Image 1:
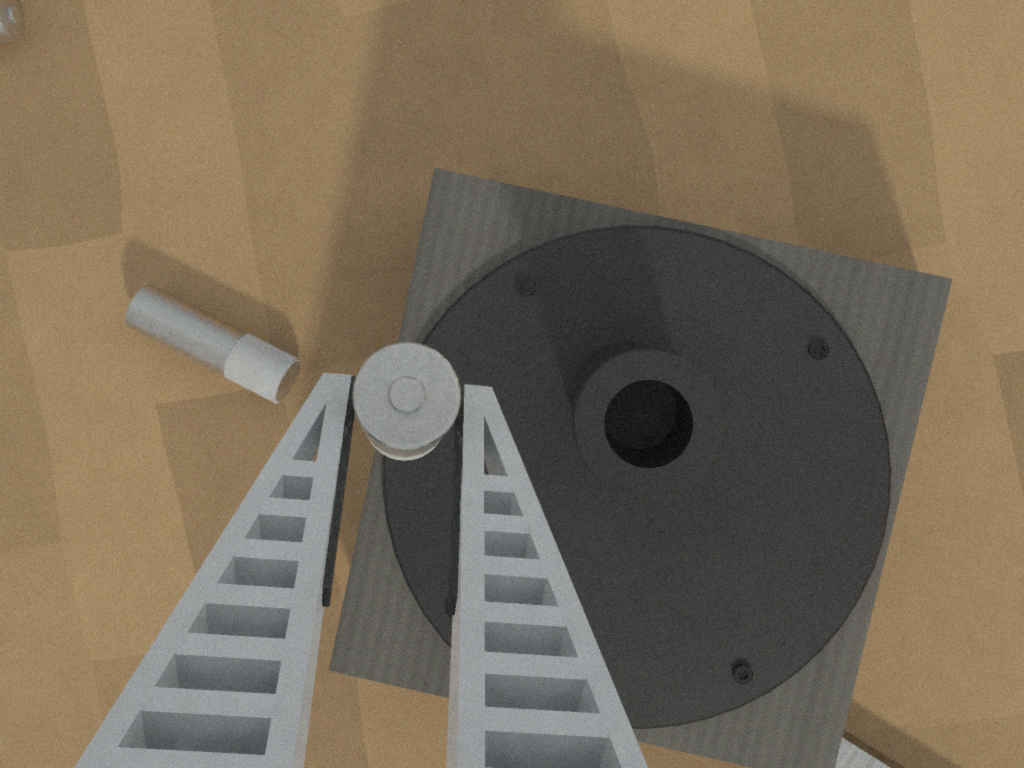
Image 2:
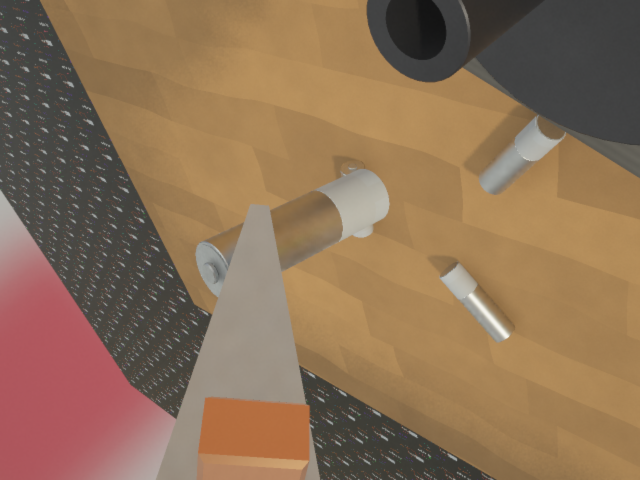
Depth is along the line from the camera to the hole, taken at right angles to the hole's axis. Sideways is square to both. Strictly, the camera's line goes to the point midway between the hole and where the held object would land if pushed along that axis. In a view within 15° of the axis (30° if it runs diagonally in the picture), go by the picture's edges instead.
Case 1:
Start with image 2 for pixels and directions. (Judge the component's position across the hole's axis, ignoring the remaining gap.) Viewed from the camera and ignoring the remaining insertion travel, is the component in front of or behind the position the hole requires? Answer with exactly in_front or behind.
behind
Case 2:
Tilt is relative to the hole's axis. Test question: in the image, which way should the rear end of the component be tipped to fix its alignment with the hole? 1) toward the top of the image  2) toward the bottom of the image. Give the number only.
2
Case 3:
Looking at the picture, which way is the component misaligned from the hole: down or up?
Down
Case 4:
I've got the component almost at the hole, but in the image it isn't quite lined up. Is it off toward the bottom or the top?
bottom
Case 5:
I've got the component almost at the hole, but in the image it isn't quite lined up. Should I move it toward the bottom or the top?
top
